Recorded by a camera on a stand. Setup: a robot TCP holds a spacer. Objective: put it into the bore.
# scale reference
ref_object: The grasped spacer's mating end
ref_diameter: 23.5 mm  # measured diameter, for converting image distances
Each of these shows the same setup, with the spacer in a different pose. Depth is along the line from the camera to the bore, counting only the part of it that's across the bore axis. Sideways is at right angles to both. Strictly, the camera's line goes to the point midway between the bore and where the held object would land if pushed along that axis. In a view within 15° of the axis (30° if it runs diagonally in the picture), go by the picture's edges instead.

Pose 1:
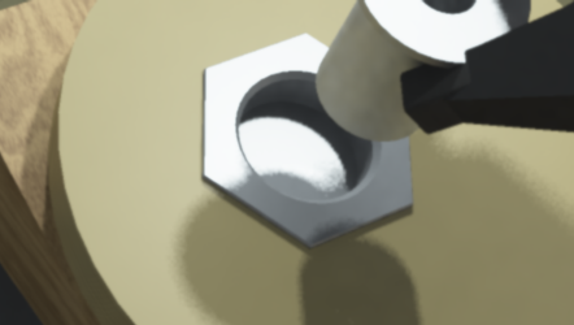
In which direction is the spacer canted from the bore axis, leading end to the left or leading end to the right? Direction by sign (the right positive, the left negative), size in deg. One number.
1

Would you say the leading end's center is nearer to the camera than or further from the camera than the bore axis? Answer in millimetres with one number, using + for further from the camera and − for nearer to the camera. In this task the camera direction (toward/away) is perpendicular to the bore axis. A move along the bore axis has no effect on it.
4.4
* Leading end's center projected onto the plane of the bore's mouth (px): (340, 135)

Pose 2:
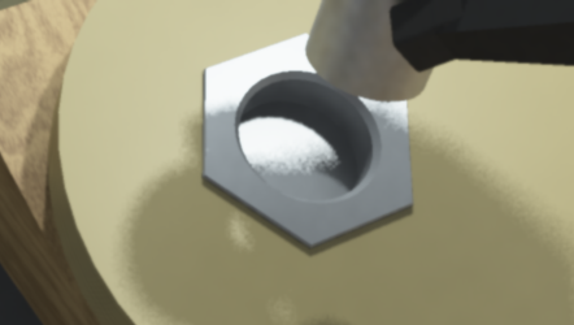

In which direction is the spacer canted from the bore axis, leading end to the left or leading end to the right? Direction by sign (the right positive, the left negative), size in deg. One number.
10

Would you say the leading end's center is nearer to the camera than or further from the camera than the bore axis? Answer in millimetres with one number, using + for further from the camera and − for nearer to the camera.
-2.0
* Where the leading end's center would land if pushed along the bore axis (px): (310, 146)

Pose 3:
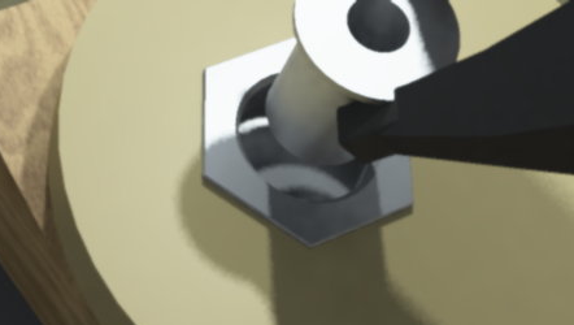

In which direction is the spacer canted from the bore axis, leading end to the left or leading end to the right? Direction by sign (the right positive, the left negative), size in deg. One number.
0

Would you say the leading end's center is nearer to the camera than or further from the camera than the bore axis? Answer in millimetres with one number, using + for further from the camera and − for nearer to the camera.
4.3
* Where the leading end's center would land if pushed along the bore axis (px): (316, 120)

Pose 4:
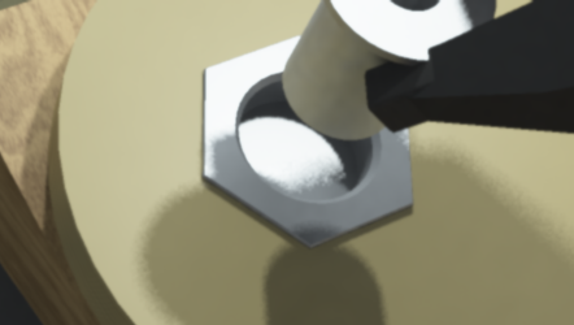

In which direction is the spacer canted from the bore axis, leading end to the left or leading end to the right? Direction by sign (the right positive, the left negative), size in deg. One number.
0

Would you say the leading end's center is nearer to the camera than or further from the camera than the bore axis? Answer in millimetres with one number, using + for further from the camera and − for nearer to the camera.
0.0
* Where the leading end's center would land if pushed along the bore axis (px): (308, 135)

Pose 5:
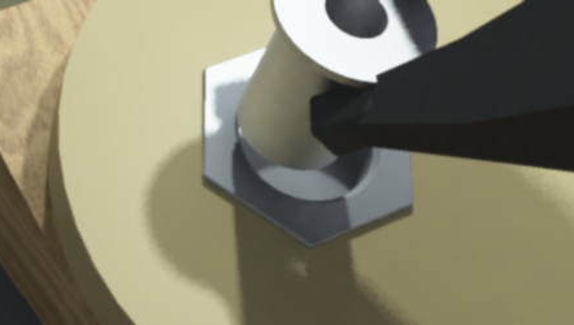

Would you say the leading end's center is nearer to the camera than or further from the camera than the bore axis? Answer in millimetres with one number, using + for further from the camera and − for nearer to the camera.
-3.1
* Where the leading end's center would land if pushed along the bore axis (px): (284, 134)

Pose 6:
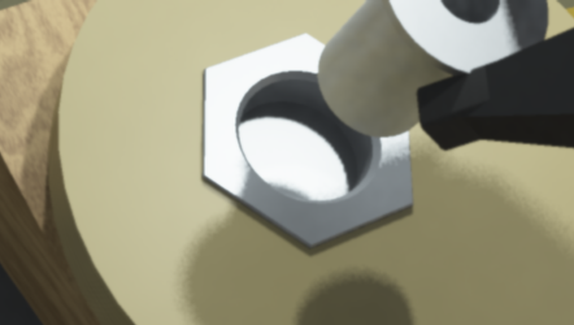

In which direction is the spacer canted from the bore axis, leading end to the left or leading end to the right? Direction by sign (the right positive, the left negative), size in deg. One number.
-8
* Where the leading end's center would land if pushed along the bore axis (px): (334, 137)

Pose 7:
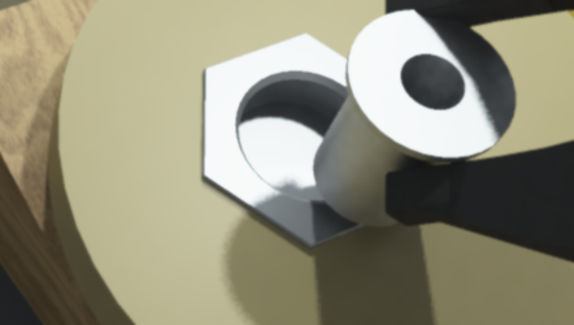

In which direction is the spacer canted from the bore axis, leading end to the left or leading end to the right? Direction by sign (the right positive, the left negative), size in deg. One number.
2

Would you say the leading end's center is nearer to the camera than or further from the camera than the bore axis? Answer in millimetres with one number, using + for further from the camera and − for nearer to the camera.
-2.2
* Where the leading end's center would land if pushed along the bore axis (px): (362, 182)
